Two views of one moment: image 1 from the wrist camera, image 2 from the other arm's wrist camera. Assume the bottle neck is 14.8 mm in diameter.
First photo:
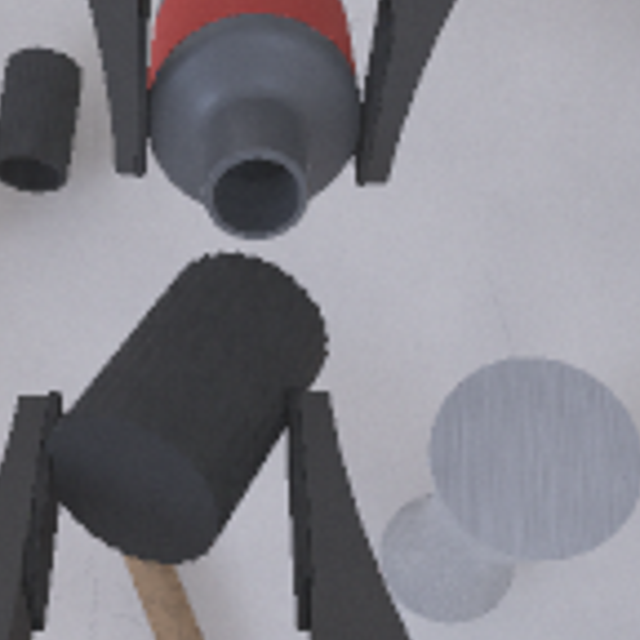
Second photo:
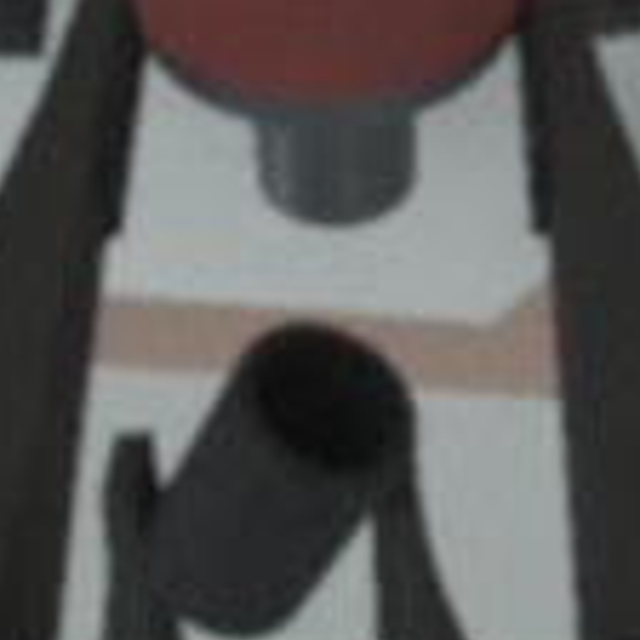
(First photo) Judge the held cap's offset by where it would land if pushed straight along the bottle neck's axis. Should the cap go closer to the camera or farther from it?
Farther
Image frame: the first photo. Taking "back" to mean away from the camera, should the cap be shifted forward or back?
back
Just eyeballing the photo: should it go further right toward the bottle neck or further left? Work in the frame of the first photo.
It should go further right.
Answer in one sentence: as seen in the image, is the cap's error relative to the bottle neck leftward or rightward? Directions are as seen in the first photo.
Its error is leftward.
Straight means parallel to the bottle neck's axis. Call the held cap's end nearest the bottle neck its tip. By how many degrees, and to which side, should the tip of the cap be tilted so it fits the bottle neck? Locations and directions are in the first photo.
24.4° to the left
